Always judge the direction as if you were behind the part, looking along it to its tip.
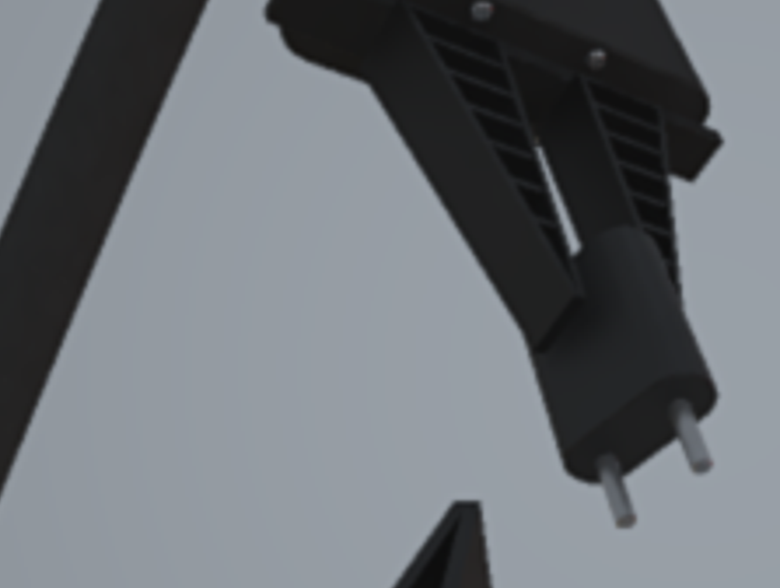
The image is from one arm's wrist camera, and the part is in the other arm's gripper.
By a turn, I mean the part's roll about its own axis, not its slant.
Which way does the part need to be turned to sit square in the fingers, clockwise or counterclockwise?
clockwise
